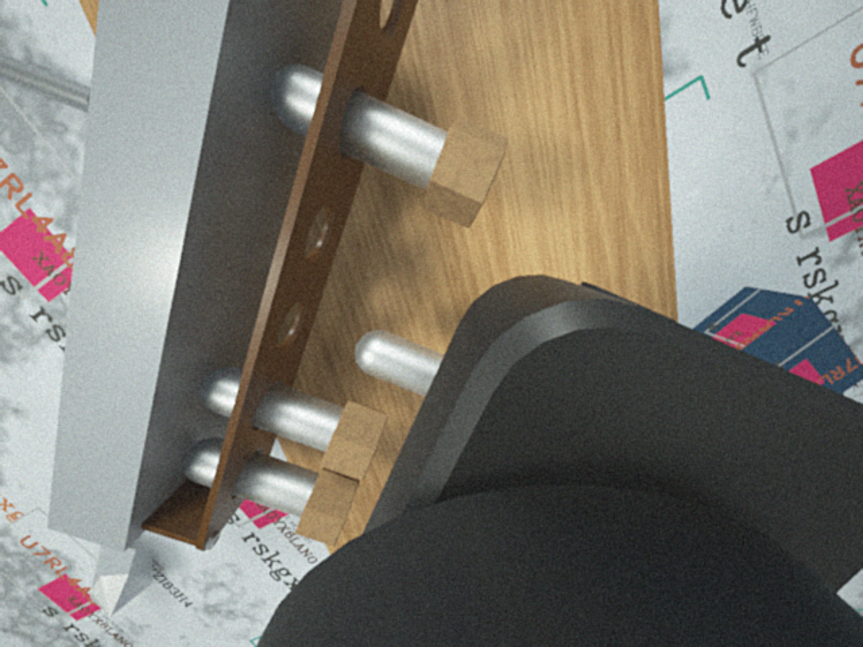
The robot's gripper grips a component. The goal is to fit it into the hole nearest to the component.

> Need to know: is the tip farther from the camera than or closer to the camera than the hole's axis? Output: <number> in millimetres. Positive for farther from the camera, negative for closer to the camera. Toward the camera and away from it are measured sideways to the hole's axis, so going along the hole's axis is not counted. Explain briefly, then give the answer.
Tip at [357, 344], hole at [292, 326]
Gap along the axis ≈ 24.9 mm
Pushed straight in, it lands at [296, 320]
Its miss has a component of 1.6 px farther from the camera
Scale that way ≈ 0.82 px/mm
Offset = 1.6 / 0.82 = 2.0 mm
Answer: 2.0

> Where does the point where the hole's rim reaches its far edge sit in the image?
[299, 328]

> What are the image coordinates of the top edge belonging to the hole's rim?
[302, 303]

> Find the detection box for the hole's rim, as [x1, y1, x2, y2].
[278, 303, 304, 348]

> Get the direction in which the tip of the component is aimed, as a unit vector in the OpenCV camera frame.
[-0.92, -0.38, -0.07]

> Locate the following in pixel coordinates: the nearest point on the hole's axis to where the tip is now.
[354, 350]
